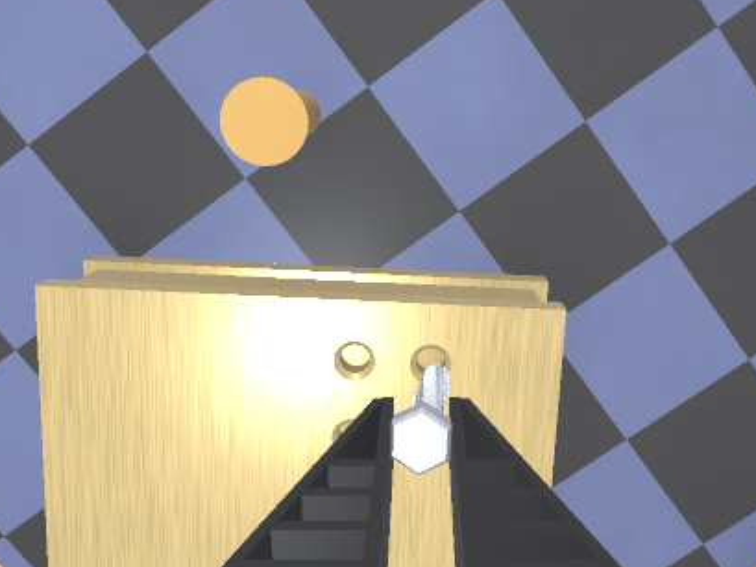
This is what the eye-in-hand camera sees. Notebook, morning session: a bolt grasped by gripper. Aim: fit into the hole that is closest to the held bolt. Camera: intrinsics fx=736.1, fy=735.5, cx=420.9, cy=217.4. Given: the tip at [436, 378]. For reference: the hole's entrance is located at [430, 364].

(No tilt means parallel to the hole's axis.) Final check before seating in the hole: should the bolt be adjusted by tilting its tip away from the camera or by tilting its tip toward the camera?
It should be adjusted by tilting its tip 7° toward the camera.
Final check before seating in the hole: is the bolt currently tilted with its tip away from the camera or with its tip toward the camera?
It is tilted with its tip 7° away from the camera.
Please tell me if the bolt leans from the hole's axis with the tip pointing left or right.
right
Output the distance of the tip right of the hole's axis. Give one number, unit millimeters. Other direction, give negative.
+1.1
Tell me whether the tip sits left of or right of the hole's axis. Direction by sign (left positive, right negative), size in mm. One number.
-1.1
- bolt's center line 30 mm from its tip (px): [423, 429]
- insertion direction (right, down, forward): [0.00, -0.18, 0.98]
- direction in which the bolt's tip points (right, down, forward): [0.09, -0.06, 0.99]
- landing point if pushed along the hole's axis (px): [435, 363]
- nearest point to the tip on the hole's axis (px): [431, 379]
